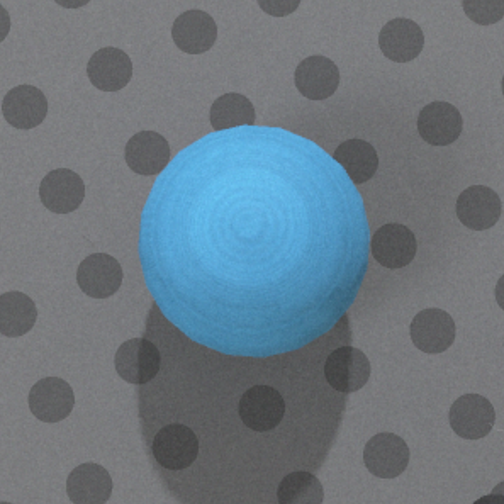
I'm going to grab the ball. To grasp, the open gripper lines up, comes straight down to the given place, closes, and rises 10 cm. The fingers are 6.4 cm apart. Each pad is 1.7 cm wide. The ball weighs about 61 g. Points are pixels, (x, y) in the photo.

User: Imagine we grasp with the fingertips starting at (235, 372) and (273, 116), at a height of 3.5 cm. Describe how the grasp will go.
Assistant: It's held firmly, and lifts cleanly.
